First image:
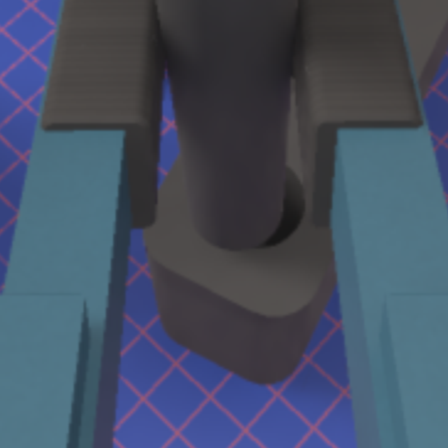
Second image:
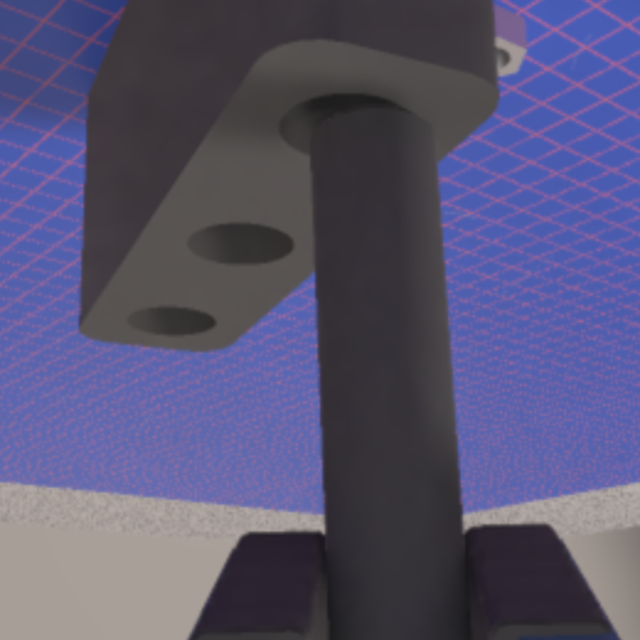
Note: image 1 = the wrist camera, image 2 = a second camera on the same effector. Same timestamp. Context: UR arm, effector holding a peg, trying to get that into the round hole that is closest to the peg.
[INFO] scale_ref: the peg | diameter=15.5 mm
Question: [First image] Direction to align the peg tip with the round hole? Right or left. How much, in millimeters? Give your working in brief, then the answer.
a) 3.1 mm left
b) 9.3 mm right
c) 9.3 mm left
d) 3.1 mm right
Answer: Leading end at (235, 208), round hole at (255, 200)
Gap along the axis ≈ 1.2 mm
Pushed straight in, it lands at (235, 211)
Its miss has a component of 19.0 px left
Scale that way ≈ 6.04 px/mm
Offset = 19.0 / 6.04 = 3.1 mm
Answer: d
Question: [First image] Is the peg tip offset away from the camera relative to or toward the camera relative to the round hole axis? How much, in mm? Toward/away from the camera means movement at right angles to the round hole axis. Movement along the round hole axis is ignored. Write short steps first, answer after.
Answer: The first image: leading end at (235, 208), round hole at (255, 200)
The second image: leading end at (372, 128), round hole at (346, 128)
Let g be the gap along the axis, d the offset away from the first image's camera, and s the offset to the right in the first image
s ≈ -3.1 mm
In the first image it looks -1.6 mm out along the axis: 0.36 g + 0.93 d + 0.02 s = -1.6
In the second image it looks 0.1 mm out along the axis: 0.88 g + 0.48 d - 0.01 s = 0.1
Solving: g = 1.2 mm, d = -2.1 mm
Answer: toward, 2.1 mm
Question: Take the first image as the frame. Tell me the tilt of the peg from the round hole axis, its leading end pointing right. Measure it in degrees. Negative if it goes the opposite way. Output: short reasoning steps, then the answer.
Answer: Leading end at (235, 208)
50 mm back along its center line: (229, 68)
If it were straight, that would be at (238, 63)
The difference has a component of 8.0 px left
At about 8.1 px/mm, that's 8.0 / 8.1 = 1.0 mm
Its tail end leans asin(1.0 / 50) = 1° that way, so its leading end points right
Answer: 1
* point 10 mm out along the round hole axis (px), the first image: (256, 177)
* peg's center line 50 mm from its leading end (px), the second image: (394, 532)
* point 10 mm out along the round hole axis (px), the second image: (348, 202)
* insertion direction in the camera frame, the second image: [-0.03, -0.97, 0.24]
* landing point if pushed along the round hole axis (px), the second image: (371, 119)
